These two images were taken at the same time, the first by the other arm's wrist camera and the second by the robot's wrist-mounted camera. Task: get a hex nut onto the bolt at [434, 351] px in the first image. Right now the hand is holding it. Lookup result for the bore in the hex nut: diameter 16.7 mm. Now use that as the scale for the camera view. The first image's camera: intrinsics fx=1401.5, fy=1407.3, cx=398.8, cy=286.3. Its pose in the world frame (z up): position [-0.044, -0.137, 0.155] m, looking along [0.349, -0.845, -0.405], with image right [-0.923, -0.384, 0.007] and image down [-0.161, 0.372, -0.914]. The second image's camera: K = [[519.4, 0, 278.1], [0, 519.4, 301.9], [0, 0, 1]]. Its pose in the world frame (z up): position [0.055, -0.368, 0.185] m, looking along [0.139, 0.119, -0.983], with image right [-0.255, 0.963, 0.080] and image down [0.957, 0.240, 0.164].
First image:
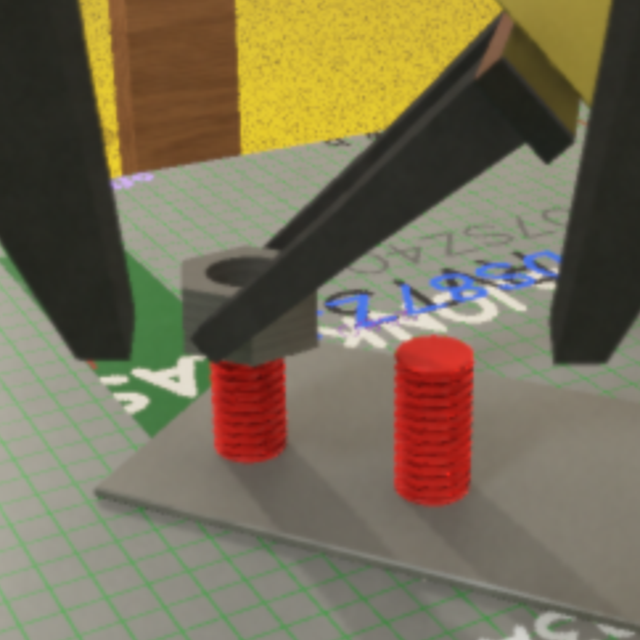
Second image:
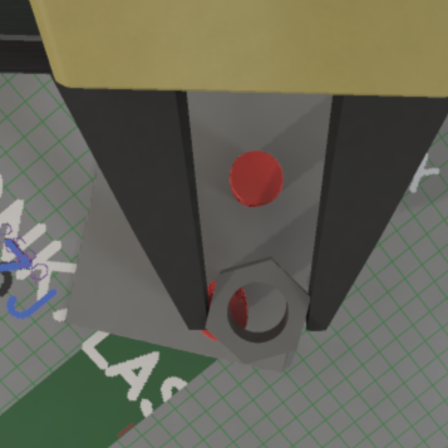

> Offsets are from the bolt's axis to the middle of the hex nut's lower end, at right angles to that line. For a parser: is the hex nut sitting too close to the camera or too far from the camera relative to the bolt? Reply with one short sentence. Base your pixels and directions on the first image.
It is too far from the camera.

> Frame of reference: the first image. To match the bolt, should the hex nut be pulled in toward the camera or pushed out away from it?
Pulled in

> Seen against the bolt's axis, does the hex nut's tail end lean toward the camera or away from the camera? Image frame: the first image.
Away

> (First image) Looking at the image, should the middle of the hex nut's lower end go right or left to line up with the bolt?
Right

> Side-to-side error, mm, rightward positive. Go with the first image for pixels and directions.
-36 mm
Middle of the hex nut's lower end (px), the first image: (250, 336)
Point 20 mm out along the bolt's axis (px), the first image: (436, 256)
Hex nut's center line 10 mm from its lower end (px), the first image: (248, 288)
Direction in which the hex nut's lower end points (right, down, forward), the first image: [-0.02, 0.93, 0.37]
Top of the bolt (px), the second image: (256, 178)
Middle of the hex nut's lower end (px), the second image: (258, 304)
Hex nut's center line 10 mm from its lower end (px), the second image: (257, 310)
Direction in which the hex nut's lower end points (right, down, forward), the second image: [-0.04, -0.16, 0.99]
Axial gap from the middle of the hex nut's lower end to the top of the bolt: 1 mm
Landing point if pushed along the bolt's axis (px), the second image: (257, 304)
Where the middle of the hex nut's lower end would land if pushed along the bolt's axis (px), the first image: (250, 339)
